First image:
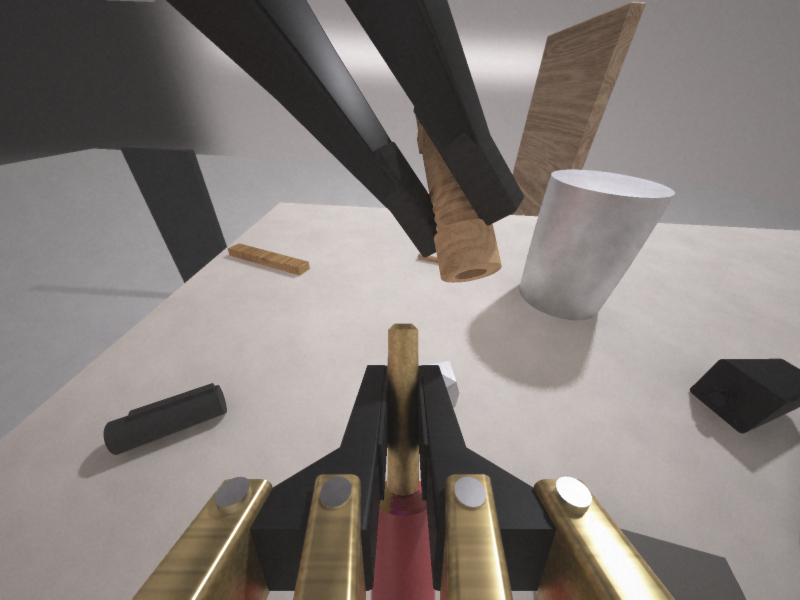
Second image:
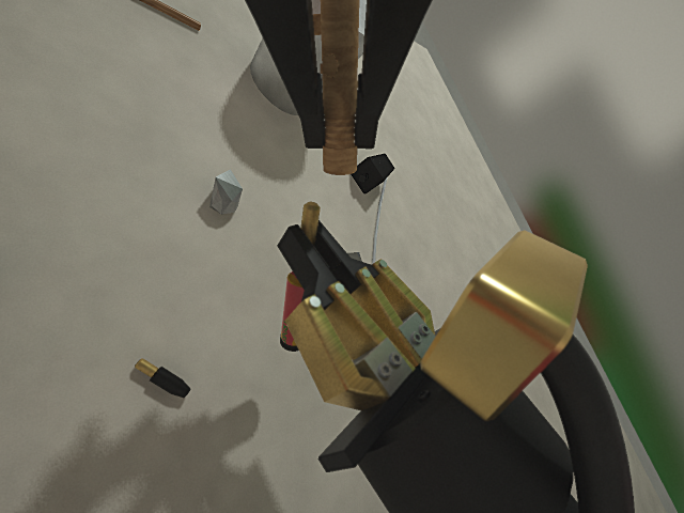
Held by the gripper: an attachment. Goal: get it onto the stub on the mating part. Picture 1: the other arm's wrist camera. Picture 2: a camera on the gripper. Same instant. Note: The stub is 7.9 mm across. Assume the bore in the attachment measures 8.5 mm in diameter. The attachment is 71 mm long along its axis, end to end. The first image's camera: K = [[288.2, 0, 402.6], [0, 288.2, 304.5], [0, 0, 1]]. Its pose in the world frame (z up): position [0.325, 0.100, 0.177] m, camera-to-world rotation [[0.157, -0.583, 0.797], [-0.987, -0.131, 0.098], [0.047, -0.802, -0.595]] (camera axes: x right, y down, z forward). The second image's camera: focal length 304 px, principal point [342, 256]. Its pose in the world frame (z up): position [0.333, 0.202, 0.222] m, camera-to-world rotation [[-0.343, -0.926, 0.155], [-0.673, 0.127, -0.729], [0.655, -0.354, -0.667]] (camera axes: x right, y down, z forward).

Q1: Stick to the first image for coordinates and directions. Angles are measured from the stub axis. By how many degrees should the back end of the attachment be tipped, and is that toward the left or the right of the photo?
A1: 9°, toward the right.
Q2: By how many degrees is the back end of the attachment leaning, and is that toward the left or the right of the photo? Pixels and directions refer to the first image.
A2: 9°, toward the left.
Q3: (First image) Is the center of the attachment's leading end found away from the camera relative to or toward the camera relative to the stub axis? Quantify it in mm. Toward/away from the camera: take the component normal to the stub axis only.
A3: away, 4.2 mm
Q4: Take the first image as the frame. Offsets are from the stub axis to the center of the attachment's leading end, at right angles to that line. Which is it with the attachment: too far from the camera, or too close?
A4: Too far from the camera, 4.2 mm.
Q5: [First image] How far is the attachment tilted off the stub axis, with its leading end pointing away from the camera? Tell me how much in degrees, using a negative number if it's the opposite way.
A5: -5
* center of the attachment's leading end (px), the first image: [470, 274]
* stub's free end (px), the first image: [403, 323]
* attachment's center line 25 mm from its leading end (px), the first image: [454, 191]
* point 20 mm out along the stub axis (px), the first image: [403, 248]
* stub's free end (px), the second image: [312, 203]
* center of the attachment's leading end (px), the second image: [339, 170]
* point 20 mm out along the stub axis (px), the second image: [318, 160]
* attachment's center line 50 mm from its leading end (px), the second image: [339, 44]
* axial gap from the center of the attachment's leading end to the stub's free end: 13.4 mm
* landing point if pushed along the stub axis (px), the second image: [335, 196]
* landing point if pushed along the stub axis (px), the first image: [471, 323]
